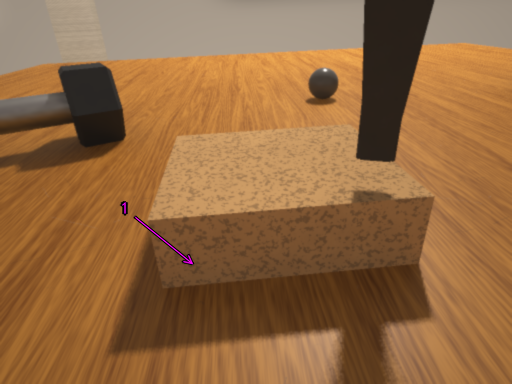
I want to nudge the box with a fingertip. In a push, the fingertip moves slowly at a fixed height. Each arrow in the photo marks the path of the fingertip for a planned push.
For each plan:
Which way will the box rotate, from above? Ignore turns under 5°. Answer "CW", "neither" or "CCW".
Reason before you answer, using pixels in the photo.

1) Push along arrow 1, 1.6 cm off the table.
Center of mass: (276, 188)
Path: (135, 217) to (192, 263)
Looking along the push, its line passes 5.9 cm right of the center of mass.
Pushing on the right turns it counterclockwise.
Answer: CCW
